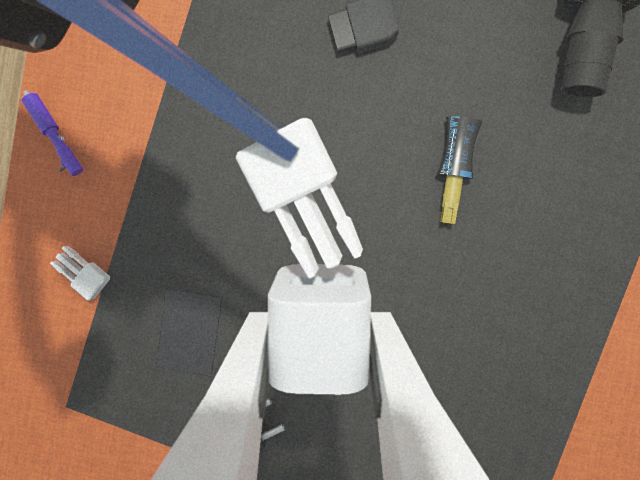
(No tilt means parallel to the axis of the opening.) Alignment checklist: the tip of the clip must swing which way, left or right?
left
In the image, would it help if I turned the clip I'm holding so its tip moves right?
No
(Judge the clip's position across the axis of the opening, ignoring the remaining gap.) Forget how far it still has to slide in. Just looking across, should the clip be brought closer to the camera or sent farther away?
farther away
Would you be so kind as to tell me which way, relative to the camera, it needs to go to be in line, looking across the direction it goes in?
Away from the camera
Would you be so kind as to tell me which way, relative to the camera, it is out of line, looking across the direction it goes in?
Toward the camera
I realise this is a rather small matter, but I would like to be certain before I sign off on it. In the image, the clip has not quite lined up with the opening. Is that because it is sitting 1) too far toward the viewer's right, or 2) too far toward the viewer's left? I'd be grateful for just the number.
1
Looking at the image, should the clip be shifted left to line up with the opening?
Yes
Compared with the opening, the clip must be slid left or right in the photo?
Left
